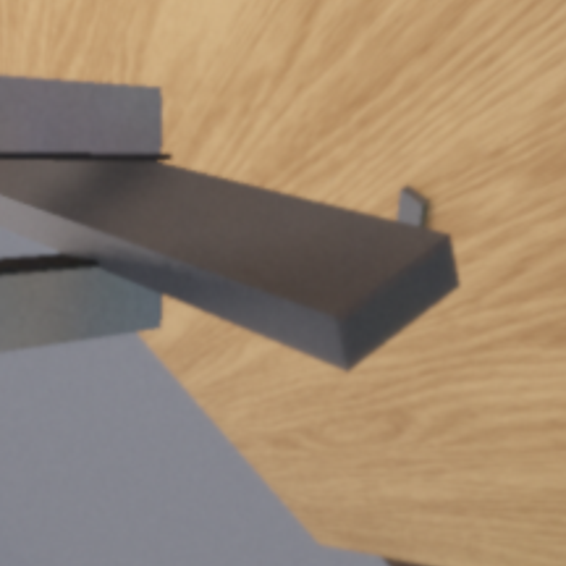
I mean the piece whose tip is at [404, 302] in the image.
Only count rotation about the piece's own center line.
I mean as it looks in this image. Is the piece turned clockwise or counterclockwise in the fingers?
Counterclockwise
